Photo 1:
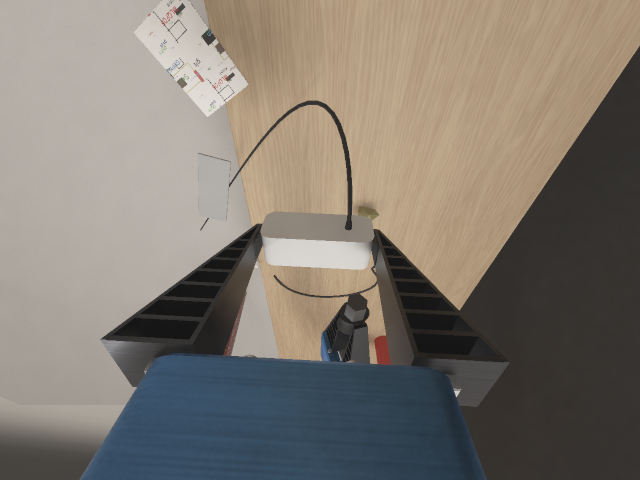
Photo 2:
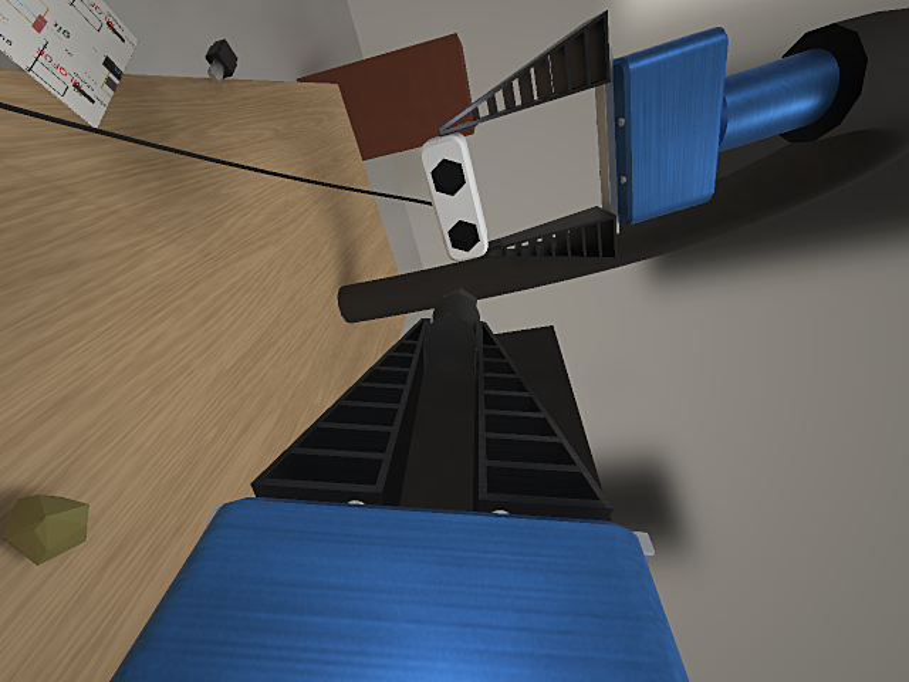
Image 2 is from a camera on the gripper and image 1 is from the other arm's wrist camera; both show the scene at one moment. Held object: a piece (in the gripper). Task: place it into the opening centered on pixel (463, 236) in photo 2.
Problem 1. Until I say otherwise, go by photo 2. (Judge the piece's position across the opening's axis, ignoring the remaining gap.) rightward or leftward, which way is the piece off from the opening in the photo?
rightward
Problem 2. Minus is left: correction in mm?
-2.0 mm
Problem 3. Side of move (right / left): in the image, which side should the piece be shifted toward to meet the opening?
Left
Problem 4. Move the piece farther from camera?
No
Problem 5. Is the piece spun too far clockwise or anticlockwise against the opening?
clockwise
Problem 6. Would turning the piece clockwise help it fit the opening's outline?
No.
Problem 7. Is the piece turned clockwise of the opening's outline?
Yes.
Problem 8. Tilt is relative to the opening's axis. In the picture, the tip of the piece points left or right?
right
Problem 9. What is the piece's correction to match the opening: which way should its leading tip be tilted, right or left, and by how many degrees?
Left, 4 degrees
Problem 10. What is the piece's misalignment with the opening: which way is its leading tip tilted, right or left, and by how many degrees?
Right, 4 degrees
